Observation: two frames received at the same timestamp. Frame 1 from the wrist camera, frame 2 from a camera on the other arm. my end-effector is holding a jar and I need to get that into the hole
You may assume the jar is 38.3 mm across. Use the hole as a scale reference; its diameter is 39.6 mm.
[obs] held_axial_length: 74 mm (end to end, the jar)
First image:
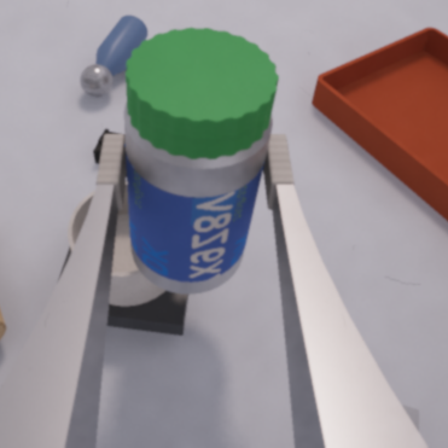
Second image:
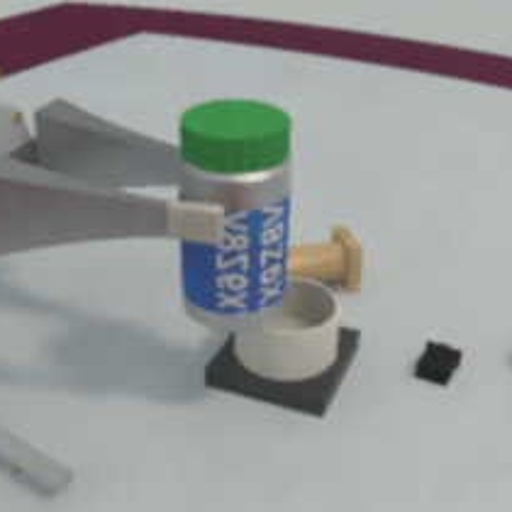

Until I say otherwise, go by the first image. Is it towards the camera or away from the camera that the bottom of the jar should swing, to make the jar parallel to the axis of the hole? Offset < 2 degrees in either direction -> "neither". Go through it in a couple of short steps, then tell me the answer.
Bottom at (187, 245)
50 mm back along its center line: (196, 141)
If it were straight, that would be at (188, 144)
The difference has a component of 2.6 px away from the camera
At about 2.71 px/mm, that's 2.6 / 2.71 = 1.0 mm
Its upper end leans asin(1.0 / 50) = 1° that way, so its bottom points towards the camera
Answer: neither
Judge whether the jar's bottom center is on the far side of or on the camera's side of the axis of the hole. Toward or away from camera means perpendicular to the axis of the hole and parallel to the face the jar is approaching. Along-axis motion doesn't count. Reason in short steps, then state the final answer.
The first image: bottom at (187, 245), hole at (125, 225)
The second image: bottom at (233, 304), hole at (287, 303)
Let g be the gap along the axis, d the offset away from the first image's camera, and s the offset to the right in the first image
s ≈ 21.6 mm
In the first image it looks -10.2 mm out along the axis: 0.57 g + 0.82 d - 0.08 s = -10.2
In the second image it looks -1.1 mm out along the axis: 0.84 g - 0.05 d - 0.54 s = -1.1
Solving: g = 11.5 mm, d = -18.3 mm
Answer: camera's side
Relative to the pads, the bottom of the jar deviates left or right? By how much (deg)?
left, 3 degrees
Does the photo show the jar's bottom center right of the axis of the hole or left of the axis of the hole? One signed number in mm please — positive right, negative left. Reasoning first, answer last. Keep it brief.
Bottom at (187, 245), hole at (125, 225)
Gap along the axis ≈ 11.5 mm
Pushed straight in, it lands at (187, 262)
Its miss has a component of 59.2 px right
Scale that way ≈ 2.74 px/mm
Offset = 59.2 / 2.74 = 21.6 mm
Answer: 21.6
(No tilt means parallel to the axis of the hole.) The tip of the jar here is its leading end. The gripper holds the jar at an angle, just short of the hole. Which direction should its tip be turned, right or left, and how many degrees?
Right, 3 degrees
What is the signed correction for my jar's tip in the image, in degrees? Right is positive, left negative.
3°
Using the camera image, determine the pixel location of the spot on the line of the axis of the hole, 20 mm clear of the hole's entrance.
(120, 192)
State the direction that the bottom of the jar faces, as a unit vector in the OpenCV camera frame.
[-0.06, 0.71, 0.70]
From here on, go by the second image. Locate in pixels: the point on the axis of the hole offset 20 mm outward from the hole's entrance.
(289, 260)
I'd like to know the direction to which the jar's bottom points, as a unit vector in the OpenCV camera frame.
[-0.02, 0.85, 0.53]
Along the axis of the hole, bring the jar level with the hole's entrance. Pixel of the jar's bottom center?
(233, 329)
